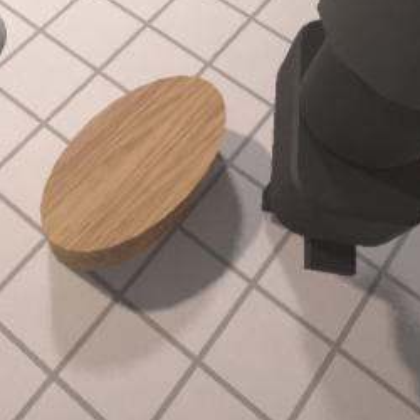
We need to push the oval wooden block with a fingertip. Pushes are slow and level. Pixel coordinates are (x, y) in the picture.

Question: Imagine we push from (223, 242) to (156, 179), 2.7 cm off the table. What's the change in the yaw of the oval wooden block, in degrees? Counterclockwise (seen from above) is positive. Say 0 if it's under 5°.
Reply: 0
